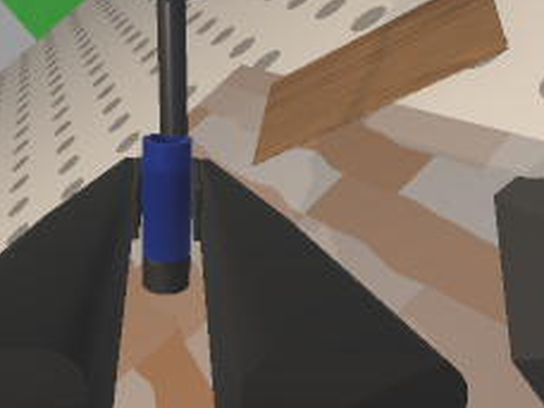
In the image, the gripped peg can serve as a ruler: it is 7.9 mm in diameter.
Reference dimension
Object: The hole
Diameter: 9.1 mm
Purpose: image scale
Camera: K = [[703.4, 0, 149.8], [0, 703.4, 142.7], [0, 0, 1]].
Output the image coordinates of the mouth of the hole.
(167, 138)
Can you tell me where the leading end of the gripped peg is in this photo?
(174, 133)
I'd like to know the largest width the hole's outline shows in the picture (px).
33 px
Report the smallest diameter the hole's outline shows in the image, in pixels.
8 px
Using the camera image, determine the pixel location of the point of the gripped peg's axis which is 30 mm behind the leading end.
(171, 26)
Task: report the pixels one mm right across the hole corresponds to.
3.6
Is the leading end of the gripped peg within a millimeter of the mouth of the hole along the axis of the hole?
yes
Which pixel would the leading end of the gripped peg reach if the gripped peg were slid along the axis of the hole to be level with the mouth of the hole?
(174, 134)
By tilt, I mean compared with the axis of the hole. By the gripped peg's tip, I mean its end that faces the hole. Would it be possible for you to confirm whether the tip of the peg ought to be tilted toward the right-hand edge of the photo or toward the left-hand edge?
It ought to be tilted toward the left-hand edge.
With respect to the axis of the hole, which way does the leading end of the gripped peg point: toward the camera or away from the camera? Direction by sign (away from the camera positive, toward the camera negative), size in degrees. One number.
-1
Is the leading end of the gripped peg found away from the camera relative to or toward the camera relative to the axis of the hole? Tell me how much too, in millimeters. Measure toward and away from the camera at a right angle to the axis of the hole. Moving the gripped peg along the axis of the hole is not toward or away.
Hard to tell from this view: probably between 5.0 mm toward and 8.0 mm away. I'd look again from closer, or from another side.
